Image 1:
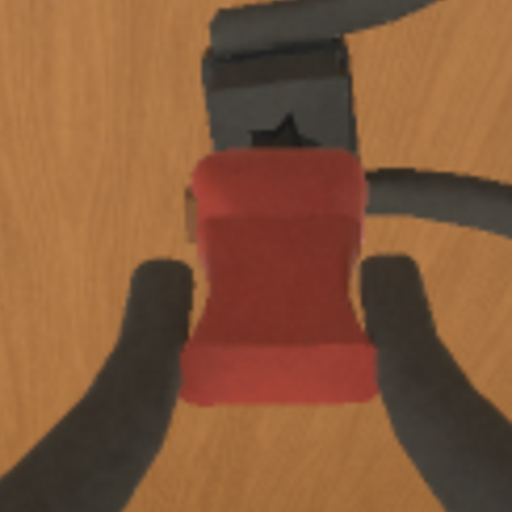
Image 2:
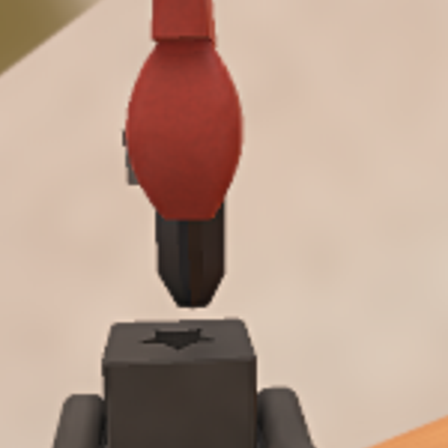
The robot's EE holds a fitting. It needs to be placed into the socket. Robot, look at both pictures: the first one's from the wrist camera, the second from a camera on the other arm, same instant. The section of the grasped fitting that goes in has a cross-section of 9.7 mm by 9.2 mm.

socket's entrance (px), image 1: (283,148)
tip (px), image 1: (279,145)
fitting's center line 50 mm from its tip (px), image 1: (278,299)
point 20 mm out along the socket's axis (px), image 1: (285,198)
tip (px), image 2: (193,305)
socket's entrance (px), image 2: (178,338)
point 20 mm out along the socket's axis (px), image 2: (173,196)
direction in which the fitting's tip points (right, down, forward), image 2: [0.03, 0.93, 0.37]
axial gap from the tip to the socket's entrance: 4.7 mm
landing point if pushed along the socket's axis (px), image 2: (194,337)
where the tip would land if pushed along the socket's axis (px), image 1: (279,134)

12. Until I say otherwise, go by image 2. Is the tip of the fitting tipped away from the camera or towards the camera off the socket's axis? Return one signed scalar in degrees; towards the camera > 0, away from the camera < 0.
0.9

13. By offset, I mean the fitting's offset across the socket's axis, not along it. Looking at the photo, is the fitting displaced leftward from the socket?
No

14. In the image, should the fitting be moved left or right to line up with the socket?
Left

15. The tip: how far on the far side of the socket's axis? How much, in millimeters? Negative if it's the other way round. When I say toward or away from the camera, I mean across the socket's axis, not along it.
0.4

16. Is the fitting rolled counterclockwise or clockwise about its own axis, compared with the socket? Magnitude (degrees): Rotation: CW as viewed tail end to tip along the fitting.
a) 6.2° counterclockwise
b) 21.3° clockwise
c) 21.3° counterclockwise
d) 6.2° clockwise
d

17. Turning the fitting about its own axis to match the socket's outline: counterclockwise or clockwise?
counterclockwise

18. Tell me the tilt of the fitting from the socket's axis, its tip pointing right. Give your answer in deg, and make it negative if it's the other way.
0.1

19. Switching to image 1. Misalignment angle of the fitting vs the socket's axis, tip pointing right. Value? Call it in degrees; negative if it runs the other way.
0.9
